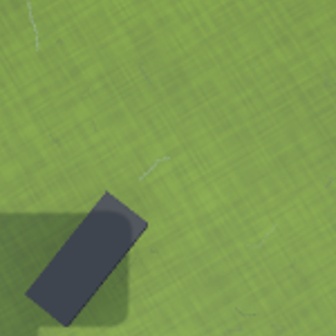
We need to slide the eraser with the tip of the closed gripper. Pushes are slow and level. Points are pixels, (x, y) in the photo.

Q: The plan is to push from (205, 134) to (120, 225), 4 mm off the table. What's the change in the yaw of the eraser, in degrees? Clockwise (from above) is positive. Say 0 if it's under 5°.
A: 0
